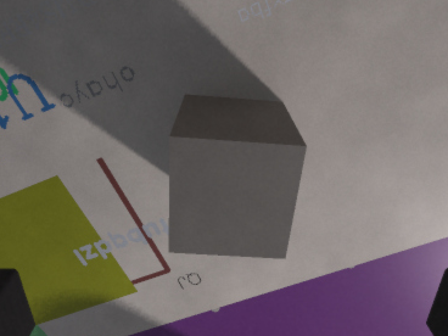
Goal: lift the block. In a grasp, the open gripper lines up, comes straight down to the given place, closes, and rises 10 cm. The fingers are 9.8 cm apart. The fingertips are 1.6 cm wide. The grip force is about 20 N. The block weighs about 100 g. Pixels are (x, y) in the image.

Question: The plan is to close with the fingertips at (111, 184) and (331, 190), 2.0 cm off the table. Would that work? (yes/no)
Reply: yes
